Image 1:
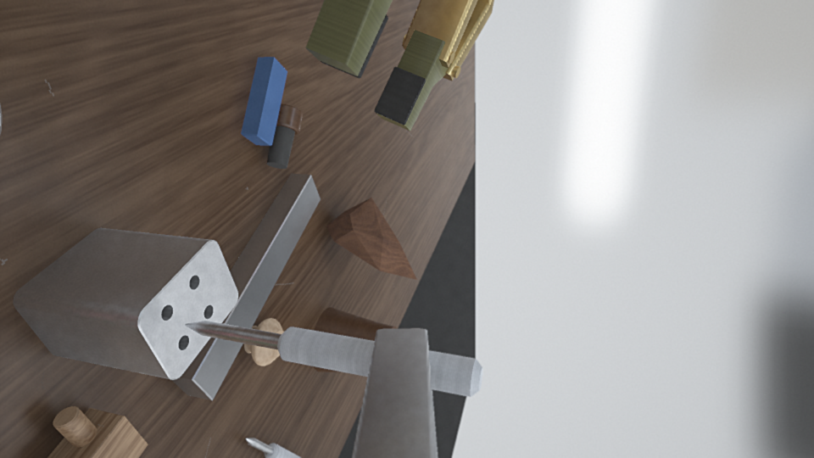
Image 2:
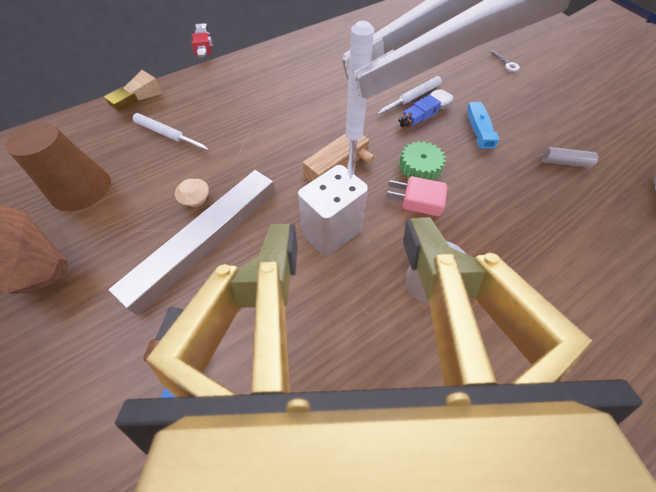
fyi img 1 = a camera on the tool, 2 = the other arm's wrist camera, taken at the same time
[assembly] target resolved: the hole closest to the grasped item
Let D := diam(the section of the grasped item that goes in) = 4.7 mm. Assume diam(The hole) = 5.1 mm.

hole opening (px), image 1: (167, 312)
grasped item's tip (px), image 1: (185, 324)
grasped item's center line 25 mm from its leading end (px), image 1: (253, 337)
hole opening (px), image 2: (352, 188)
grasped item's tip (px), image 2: (350, 179)
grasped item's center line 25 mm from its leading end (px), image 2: (352, 150)
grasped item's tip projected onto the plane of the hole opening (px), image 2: (349, 185)
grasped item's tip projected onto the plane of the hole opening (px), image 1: (169, 321)

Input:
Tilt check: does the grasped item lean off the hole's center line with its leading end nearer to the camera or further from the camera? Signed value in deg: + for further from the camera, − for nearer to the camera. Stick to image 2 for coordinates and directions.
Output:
-0.8

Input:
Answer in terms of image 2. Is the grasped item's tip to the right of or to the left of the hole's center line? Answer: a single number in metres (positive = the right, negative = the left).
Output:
-0.002

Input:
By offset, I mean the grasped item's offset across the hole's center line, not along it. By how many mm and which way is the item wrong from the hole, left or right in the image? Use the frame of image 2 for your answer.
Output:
2 mm left

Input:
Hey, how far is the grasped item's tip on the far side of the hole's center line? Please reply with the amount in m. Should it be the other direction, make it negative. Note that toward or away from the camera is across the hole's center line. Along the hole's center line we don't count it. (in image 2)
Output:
0.003

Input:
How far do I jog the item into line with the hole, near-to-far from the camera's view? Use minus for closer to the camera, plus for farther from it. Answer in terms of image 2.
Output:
-3 mm
